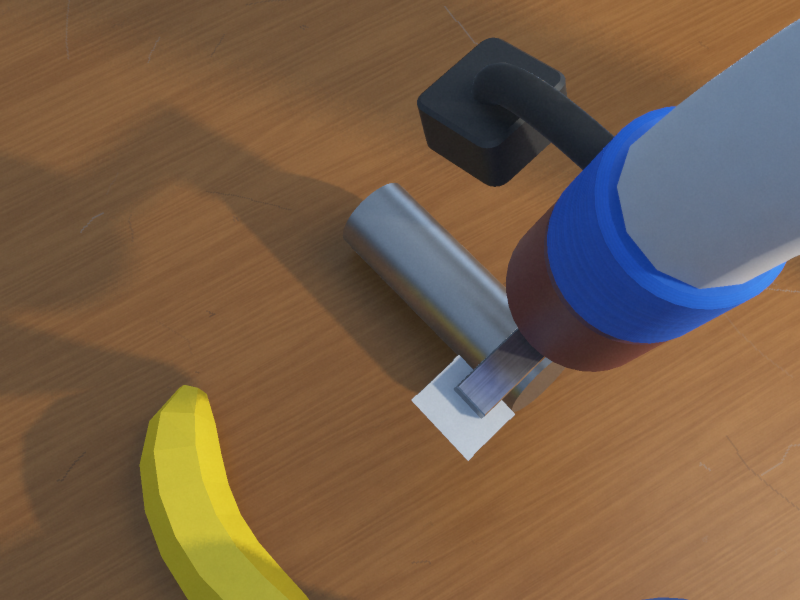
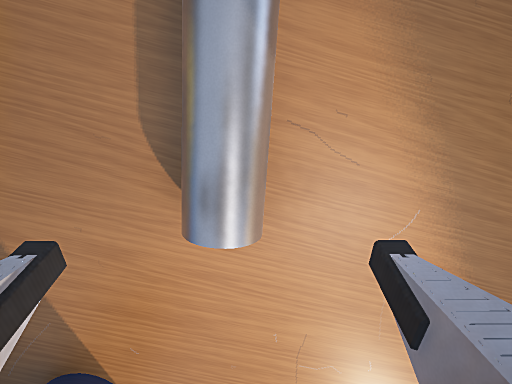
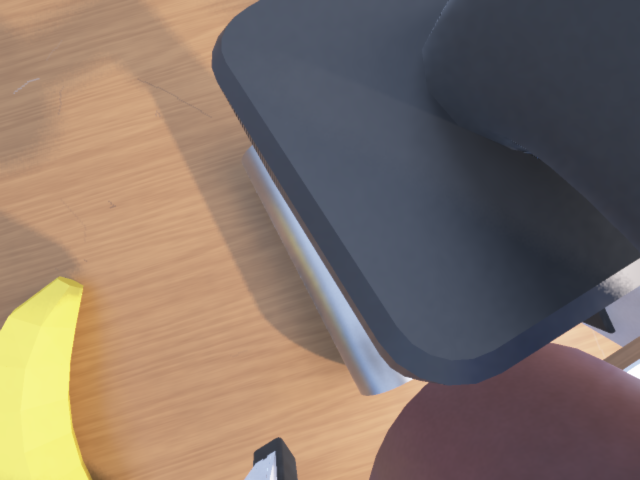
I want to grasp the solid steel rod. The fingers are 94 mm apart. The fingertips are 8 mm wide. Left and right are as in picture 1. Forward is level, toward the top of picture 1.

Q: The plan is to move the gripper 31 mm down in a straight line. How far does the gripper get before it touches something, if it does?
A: All the way
